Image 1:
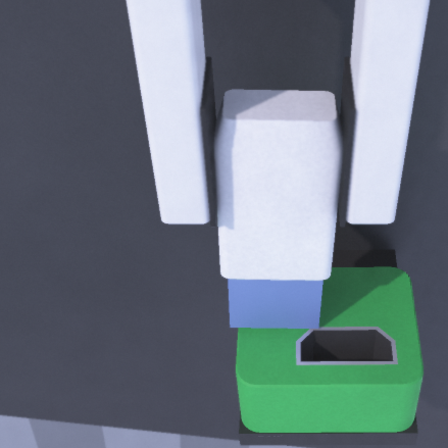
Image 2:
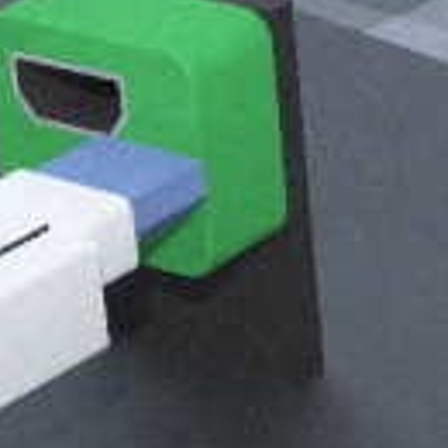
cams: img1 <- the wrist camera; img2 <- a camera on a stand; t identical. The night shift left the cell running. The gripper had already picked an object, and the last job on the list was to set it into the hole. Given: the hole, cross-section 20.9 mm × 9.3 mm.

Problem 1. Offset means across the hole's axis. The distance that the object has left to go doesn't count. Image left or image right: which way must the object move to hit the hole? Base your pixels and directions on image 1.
Image right
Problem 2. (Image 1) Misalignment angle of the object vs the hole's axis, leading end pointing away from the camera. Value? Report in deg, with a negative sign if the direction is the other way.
-1
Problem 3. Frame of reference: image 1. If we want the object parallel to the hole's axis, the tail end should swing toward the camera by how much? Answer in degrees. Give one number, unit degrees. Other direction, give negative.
1
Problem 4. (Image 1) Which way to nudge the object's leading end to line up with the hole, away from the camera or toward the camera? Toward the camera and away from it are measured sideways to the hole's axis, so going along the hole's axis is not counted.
Toward
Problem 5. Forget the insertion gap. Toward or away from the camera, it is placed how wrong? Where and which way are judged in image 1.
Too far away from the camera
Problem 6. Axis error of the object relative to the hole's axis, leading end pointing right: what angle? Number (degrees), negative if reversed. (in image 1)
-3
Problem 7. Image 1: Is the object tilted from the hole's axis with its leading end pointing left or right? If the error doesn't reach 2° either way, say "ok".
Left
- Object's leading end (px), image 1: [274, 314]
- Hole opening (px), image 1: [345, 345]
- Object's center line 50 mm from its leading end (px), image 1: [278, 133]
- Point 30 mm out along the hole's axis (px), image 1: [352, 250]
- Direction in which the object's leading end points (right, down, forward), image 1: [-0.02, 0.65, 0.76]
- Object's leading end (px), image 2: [156, 174]
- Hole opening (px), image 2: [69, 97]
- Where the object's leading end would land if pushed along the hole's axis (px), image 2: [159, 173]
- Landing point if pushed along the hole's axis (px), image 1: [274, 316]
